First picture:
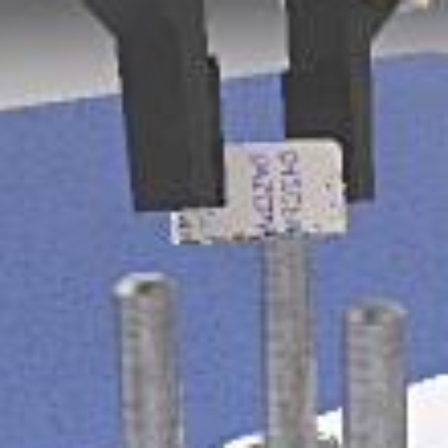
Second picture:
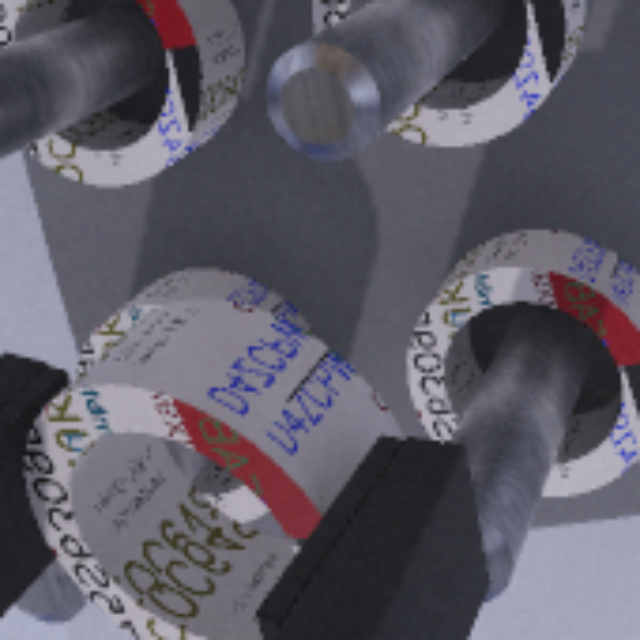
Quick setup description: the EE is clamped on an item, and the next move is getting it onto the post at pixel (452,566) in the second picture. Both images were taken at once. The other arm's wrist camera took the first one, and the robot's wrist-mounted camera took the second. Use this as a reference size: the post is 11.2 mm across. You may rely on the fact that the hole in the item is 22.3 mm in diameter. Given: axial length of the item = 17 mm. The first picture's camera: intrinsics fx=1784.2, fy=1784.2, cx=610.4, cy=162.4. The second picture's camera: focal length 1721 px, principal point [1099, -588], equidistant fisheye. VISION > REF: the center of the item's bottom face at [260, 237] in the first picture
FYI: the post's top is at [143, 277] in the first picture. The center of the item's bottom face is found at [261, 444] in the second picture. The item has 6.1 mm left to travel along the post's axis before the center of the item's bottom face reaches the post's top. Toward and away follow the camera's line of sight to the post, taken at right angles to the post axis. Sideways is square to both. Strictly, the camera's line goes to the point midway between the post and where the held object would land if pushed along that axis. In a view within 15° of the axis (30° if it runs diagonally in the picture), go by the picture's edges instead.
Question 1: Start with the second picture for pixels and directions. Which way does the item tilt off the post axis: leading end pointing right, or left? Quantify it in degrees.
2 degrees right
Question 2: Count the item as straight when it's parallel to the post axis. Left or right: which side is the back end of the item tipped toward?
Left
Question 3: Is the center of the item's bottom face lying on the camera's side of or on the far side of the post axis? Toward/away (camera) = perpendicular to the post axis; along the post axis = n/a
Camera's side
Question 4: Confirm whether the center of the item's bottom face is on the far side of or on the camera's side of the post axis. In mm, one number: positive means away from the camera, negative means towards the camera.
-4.0
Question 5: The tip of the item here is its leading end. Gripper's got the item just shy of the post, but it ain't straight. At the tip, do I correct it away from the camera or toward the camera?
Away
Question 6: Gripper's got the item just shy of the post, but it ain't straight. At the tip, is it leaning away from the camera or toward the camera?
Toward
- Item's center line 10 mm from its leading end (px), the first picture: [256, 183]
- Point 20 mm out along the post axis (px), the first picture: [137, 169]
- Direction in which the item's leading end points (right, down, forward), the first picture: [0.07, 1.00, -0.04]
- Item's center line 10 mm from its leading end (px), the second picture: [214, 501]
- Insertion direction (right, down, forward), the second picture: [-0.15, 0.18, 0.97]
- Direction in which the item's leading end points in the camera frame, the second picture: [0.00, 0.00, 1.00]
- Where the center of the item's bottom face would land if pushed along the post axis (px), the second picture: [280, 420]
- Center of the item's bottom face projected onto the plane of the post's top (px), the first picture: [261, 270]
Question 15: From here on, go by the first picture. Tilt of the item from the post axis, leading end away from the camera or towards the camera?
Towards
